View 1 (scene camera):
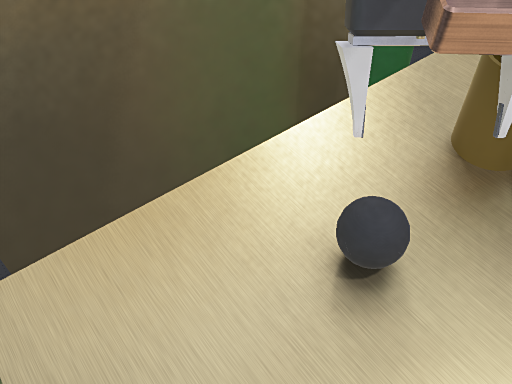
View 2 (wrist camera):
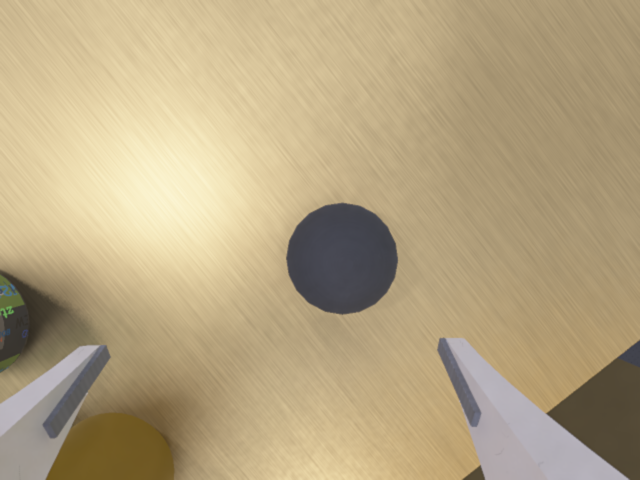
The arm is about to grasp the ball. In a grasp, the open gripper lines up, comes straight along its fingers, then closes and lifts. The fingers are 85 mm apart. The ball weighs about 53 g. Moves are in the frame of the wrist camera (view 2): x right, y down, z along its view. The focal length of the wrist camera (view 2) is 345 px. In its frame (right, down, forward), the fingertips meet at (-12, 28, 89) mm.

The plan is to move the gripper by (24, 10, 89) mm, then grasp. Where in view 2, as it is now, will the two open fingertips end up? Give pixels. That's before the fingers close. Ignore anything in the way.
(262, 314) and (425, 311)

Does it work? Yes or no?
No

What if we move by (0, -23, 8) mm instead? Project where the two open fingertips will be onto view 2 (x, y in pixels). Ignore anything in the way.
(127, 259) and (427, 254)

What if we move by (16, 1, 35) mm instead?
(213, 321) and (448, 317)
